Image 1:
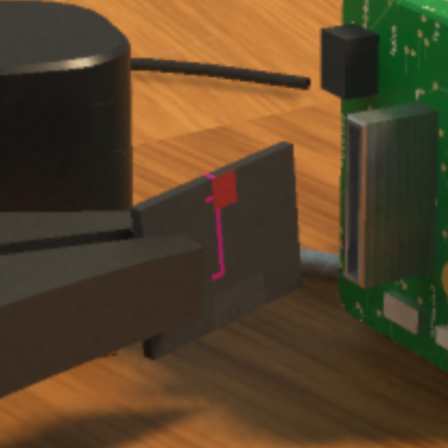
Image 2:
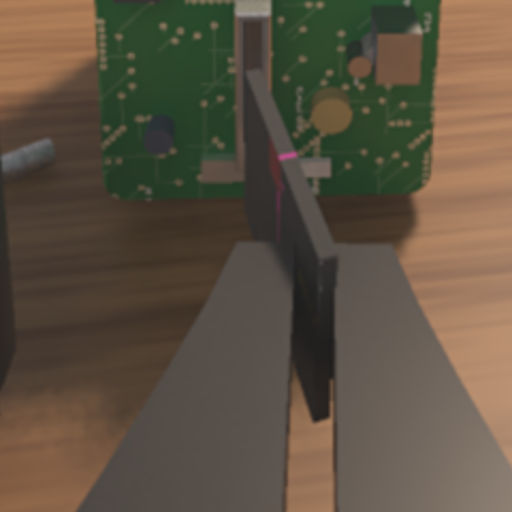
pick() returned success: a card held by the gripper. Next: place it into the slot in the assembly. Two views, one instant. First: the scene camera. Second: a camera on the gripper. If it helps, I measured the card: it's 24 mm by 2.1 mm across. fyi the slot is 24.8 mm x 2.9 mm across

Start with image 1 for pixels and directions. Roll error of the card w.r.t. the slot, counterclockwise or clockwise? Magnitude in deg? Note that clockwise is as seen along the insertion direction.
0°
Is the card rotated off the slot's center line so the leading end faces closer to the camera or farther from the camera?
Farther
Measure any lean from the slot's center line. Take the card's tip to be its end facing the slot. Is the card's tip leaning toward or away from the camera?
It's leaning away from the camera.
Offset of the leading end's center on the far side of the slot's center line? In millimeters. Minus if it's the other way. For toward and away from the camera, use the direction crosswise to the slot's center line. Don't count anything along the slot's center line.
0
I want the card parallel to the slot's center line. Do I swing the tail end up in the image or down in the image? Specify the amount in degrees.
Up, 10°
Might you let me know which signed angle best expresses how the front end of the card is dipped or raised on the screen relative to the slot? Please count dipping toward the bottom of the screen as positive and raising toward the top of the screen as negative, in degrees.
-10°
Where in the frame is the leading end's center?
(293,214)
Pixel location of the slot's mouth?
(353,202)
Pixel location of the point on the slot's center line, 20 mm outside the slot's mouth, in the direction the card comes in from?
(241,225)
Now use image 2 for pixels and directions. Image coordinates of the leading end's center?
(251,141)
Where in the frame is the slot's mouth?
(253,95)
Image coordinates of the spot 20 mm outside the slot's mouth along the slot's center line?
(250,187)
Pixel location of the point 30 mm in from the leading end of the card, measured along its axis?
(319,327)
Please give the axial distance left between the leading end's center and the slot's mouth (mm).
11 mm
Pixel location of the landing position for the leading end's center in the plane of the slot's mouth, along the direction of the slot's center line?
(253,95)
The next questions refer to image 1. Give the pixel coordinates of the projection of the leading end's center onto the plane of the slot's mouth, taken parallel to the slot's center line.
(353,202)
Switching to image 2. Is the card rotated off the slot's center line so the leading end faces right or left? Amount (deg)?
Left, 15°
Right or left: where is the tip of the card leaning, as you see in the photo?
left
